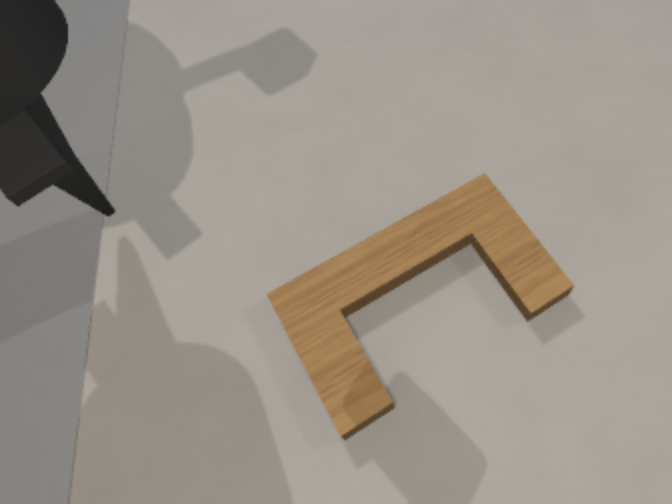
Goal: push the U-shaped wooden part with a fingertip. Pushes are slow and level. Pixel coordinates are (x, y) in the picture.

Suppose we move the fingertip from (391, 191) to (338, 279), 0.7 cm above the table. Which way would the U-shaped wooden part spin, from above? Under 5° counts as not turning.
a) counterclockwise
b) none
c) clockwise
a
